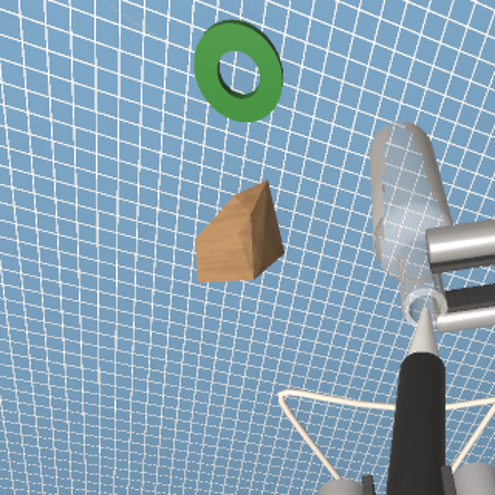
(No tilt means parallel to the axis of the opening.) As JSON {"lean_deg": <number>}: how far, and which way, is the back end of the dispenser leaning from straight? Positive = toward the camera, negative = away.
{"lean_deg": 4.2}
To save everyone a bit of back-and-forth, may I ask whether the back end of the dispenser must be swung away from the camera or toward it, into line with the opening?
Away
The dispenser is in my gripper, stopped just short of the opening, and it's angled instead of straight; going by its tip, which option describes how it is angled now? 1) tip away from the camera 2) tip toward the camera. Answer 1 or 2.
1
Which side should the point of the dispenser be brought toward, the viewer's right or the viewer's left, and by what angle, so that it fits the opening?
The viewer's left, 5.5°
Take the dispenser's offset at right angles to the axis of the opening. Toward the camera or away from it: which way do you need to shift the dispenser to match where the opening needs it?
Away
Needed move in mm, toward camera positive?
-6 mm
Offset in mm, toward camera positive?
6 mm
